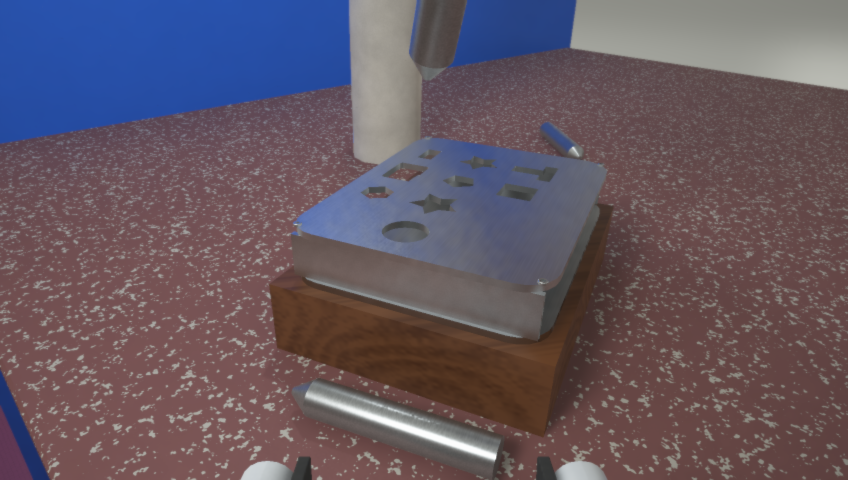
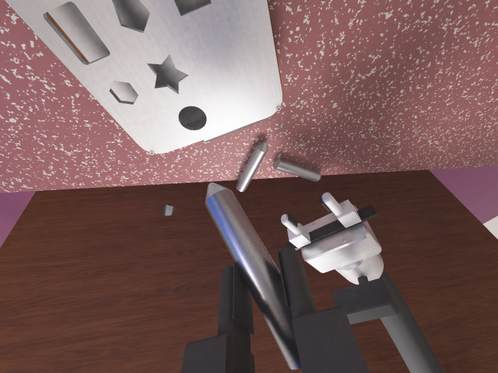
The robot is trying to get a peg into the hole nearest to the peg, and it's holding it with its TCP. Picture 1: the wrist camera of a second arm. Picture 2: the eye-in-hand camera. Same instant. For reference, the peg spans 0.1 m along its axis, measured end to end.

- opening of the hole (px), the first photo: (405, 231)
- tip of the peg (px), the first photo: (427, 77)
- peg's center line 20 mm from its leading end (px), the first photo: (435, 34)
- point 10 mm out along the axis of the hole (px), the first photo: (405, 212)
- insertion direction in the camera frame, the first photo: [-0.02, 0.89, 0.46]
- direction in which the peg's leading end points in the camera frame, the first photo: [-0.16, 0.62, 0.77]
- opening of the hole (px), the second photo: (192, 118)
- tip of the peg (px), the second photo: (211, 184)
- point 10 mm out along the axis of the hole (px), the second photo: (192, 125)
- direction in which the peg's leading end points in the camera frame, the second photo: [-0.50, -0.78, 0.37]
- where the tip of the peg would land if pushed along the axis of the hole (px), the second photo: (207, 118)
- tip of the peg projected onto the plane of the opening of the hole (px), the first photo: (423, 239)
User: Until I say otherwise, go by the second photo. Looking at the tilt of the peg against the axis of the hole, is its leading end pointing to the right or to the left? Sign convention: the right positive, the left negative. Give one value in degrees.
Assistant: -22.9
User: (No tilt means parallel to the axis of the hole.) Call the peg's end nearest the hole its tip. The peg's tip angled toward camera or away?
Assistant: toward
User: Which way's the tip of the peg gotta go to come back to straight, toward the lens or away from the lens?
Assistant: Away
